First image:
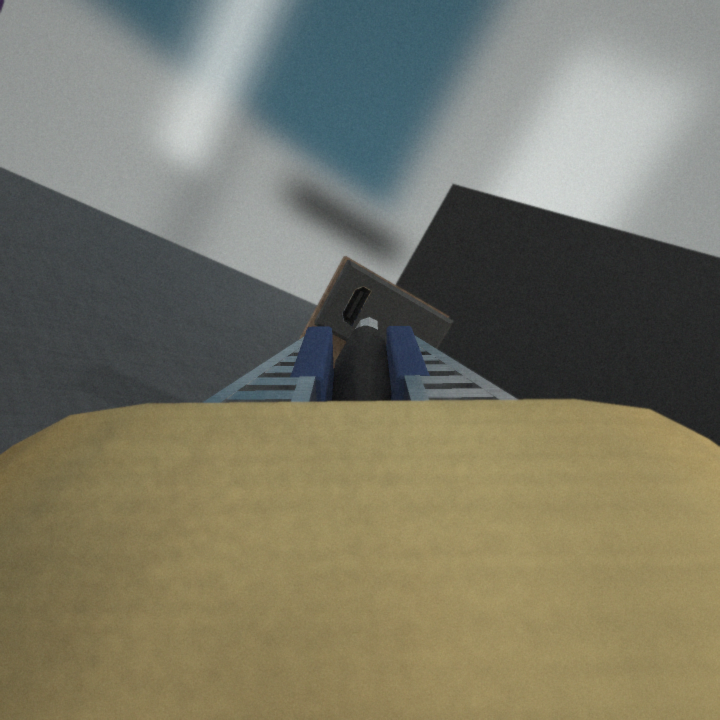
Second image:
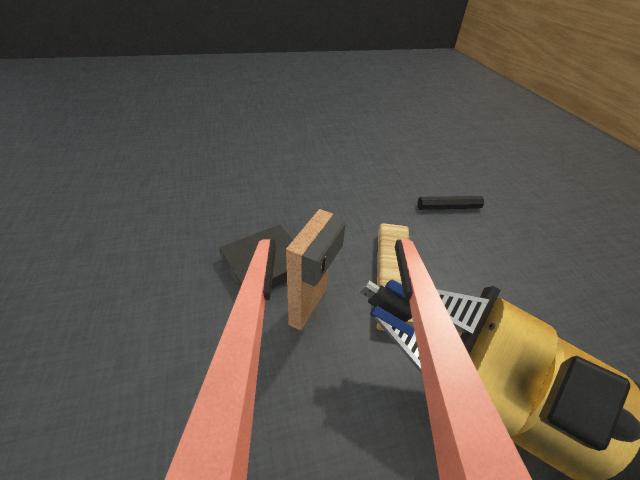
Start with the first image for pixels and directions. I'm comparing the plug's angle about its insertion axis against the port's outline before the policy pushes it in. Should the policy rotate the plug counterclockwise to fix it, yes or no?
No.
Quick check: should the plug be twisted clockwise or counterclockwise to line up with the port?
clockwise
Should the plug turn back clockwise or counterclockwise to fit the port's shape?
clockwise
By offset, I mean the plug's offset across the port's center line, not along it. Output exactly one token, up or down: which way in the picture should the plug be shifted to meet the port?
up
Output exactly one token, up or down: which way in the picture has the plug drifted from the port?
down
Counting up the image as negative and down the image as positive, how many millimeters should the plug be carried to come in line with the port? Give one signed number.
-5.6 mm
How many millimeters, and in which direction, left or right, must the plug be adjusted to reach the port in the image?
2.2 mm, right
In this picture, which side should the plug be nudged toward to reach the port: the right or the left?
It should be nudged toward the right.
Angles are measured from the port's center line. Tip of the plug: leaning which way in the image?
Right
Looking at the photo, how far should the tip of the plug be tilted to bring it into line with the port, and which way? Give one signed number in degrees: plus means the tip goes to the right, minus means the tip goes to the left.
-6°
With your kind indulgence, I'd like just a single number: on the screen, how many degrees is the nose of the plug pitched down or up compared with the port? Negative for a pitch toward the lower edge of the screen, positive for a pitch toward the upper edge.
+20°
